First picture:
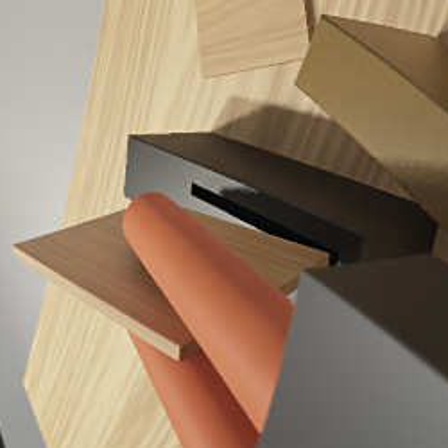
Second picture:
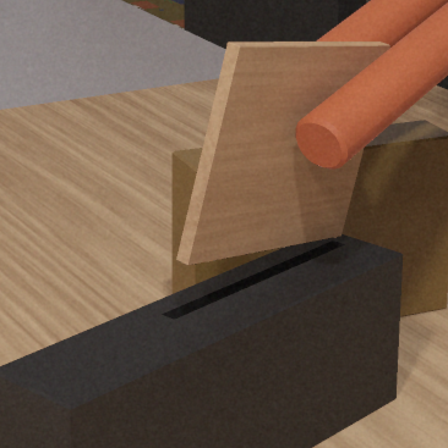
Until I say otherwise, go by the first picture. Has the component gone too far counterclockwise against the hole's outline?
Yes
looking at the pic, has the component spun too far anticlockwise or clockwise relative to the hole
anticlockwise
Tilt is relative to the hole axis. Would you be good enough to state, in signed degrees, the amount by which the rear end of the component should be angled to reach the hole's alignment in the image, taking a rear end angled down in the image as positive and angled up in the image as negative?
-11°
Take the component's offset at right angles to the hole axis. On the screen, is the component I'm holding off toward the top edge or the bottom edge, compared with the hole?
bottom
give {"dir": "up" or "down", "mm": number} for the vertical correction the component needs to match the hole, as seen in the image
{"dir": "up", "mm": 1.2}
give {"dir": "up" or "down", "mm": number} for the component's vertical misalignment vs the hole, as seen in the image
{"dir": "down", "mm": 1.2}
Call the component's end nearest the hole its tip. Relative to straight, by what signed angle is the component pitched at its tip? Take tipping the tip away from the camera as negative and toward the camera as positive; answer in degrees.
-7°
